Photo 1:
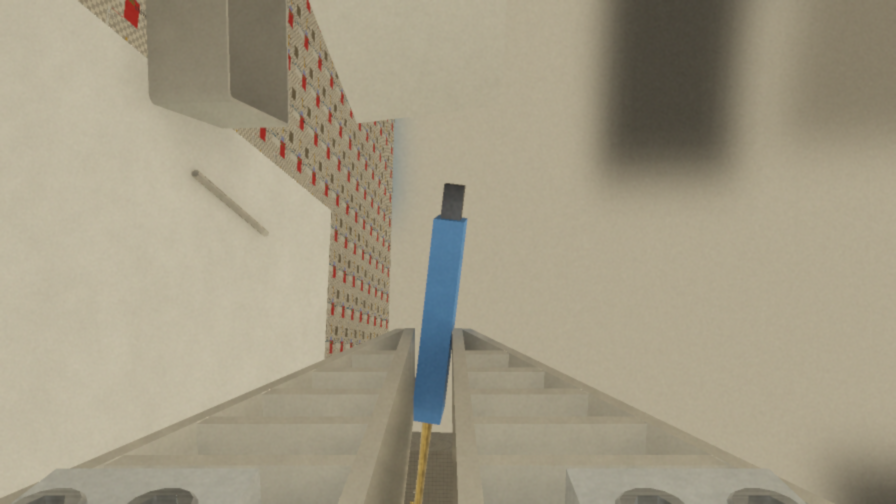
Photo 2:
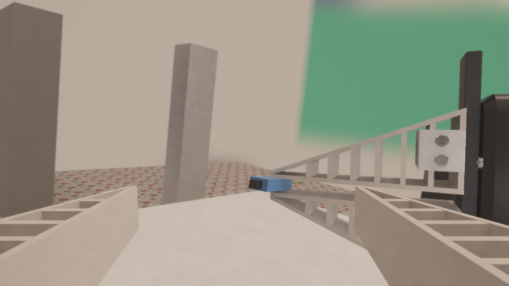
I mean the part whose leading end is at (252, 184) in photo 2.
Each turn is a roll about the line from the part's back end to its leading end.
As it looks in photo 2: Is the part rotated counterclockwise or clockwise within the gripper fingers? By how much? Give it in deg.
Clockwise, 6°
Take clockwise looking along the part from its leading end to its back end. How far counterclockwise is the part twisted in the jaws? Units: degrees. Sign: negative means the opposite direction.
-6
